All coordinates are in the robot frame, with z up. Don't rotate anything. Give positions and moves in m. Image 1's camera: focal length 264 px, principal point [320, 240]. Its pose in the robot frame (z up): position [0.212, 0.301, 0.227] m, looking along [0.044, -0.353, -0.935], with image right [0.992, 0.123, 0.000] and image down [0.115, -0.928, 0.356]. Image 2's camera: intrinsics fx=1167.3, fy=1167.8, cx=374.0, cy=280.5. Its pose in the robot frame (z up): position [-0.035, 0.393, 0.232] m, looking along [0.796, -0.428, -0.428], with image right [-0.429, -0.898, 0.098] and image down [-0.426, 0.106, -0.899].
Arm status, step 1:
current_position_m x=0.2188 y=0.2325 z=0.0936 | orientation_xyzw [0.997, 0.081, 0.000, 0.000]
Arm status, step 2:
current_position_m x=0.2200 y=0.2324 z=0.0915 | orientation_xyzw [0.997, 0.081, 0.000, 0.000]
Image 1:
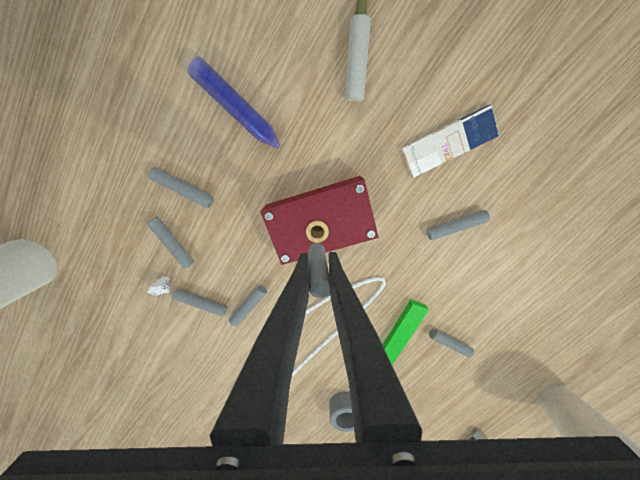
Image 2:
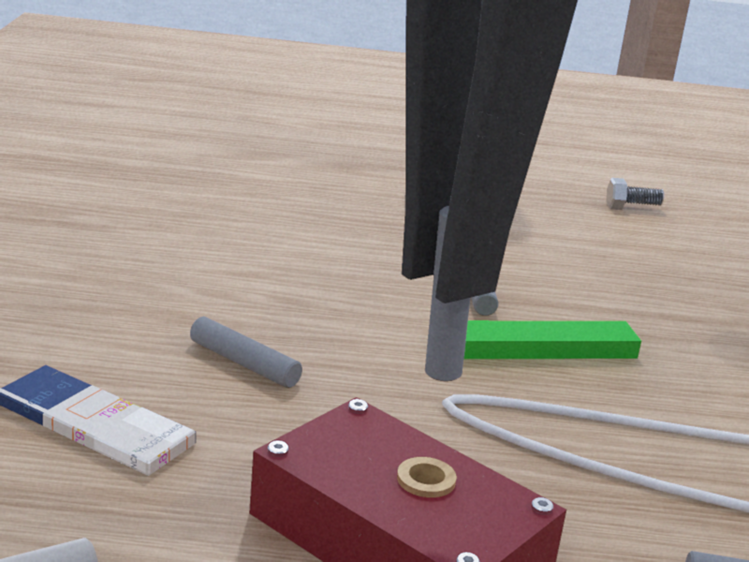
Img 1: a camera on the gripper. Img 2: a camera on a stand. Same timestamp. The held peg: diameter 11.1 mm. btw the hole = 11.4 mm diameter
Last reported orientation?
[0.997, 0.081, 0.000, 0.000]

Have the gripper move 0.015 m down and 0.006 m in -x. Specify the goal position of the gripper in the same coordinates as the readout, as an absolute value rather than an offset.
x=0.2140 y=0.2324 z=0.0765
